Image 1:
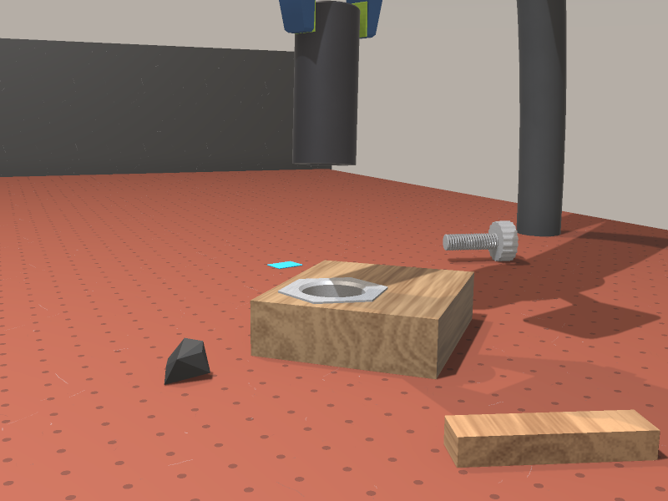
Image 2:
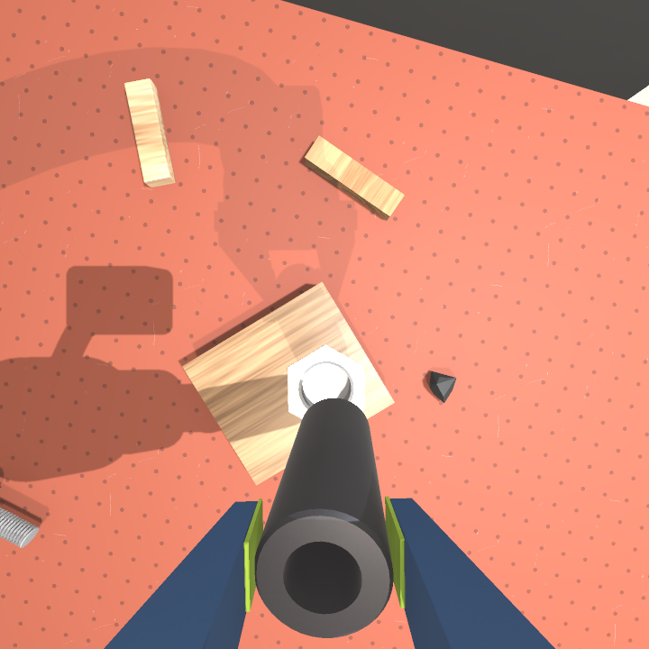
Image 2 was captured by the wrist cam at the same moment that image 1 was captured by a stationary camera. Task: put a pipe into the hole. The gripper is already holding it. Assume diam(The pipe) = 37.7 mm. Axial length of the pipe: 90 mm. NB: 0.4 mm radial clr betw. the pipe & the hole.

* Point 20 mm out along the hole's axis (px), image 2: [326, 395]
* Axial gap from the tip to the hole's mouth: 74.8 mm
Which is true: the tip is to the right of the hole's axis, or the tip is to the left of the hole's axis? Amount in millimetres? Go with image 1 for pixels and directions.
6.4 mm left
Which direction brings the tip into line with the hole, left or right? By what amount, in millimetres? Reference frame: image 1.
6.4 mm right
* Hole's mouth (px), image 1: [333, 288]
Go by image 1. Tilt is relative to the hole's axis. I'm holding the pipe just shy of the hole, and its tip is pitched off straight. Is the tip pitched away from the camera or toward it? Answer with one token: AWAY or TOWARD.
TOWARD
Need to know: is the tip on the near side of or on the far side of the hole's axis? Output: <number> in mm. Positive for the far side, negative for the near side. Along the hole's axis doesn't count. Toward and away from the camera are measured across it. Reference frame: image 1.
2.4
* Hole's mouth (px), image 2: [326, 388]
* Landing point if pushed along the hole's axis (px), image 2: [330, 396]
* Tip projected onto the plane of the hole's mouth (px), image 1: [323, 287]
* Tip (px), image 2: [334, 431]
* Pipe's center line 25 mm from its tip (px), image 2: [332, 455]
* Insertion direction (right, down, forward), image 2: [-0.01, -0.03, 1.00]
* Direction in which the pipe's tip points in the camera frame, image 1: [-0.02, 1.00, 0.07]
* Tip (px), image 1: [324, 164]
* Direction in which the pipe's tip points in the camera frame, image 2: [0.07, -0.10, 0.99]
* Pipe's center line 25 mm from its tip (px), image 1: [325, 121]
